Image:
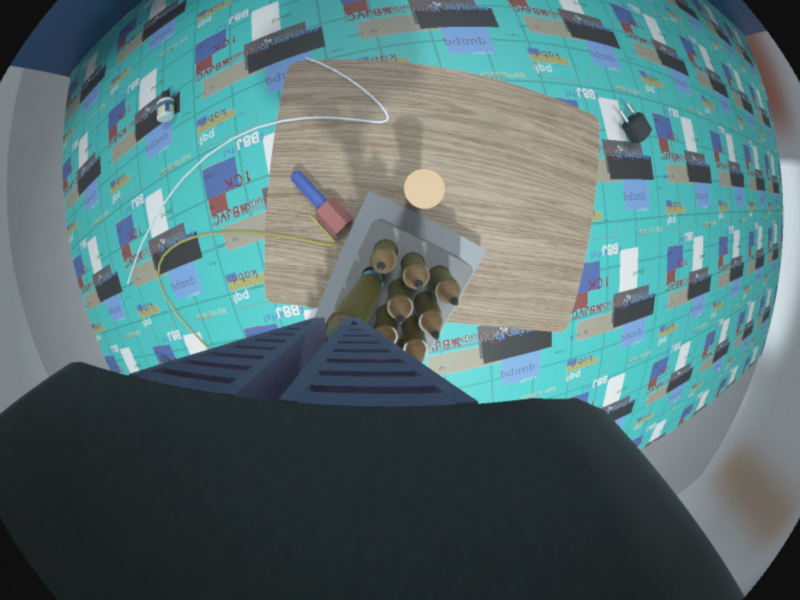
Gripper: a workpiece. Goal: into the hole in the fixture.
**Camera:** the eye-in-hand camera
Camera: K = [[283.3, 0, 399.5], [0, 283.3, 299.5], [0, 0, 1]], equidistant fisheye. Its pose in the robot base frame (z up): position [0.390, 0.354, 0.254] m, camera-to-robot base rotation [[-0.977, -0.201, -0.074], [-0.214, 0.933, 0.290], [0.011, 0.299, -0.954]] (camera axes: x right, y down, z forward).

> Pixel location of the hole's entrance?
[373, 277]
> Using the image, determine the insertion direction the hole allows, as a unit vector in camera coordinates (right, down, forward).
[-0.01, -0.30, 0.95]
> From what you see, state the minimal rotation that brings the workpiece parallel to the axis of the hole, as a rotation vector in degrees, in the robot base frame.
[1, -3, 0]
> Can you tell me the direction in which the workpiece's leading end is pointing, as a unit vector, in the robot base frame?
[-0.05, -0.01, -1.00]
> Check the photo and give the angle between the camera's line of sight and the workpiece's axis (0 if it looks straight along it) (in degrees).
16 deg
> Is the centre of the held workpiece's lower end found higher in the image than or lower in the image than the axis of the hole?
higher
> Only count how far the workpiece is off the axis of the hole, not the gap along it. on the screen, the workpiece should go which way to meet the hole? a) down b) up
a
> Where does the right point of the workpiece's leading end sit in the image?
[382, 281]
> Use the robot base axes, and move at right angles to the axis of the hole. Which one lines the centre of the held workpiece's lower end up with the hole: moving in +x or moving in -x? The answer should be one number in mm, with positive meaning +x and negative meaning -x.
+0.4
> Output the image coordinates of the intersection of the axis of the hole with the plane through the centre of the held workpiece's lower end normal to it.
[371, 282]
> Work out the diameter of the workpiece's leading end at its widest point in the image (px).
20 px
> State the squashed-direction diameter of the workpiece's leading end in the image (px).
19 px
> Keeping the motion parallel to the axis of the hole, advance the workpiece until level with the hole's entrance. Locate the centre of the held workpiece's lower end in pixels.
[373, 276]
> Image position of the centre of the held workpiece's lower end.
[372, 281]
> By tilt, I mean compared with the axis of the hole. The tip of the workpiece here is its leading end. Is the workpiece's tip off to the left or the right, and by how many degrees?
The right, 3°
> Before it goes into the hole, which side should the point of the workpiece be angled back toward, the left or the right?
It should be angled back toward the left.
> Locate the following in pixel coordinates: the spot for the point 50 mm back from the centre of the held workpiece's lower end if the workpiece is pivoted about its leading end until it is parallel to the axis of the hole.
[362, 307]
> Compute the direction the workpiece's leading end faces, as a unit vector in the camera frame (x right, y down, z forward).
[0.04, -0.30, 0.95]
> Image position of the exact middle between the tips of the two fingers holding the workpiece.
[337, 340]
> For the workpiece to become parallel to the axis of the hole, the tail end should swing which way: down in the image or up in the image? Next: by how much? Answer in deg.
0 deg
